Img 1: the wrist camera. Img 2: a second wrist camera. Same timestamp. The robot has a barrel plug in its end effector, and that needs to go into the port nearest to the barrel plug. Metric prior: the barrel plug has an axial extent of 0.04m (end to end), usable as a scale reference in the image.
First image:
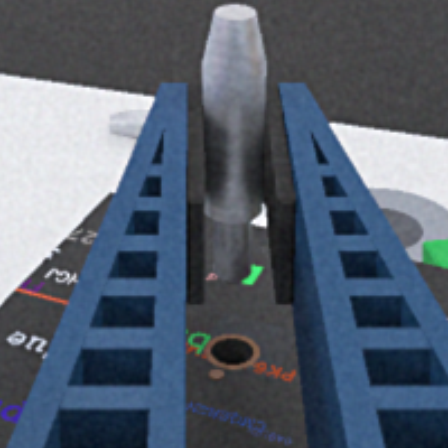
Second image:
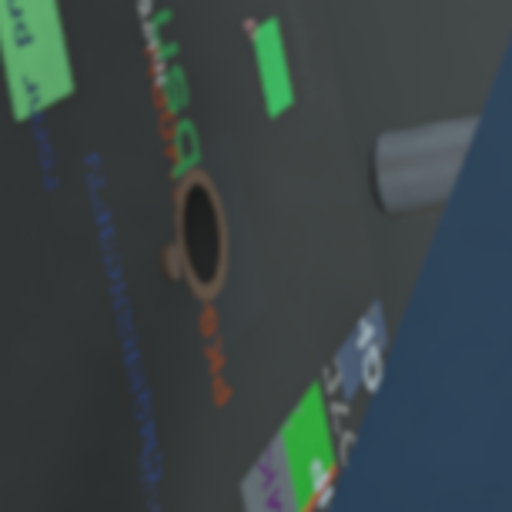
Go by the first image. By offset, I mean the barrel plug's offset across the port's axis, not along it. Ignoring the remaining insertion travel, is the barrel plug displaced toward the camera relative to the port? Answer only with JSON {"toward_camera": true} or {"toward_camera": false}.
{"toward_camera": false}

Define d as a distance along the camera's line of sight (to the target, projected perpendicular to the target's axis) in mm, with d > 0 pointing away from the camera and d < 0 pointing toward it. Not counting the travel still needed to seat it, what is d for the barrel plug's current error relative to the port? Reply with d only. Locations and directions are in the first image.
2.4

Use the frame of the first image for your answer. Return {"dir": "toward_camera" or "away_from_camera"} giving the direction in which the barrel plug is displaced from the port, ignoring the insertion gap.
{"dir": "away_from_camera"}
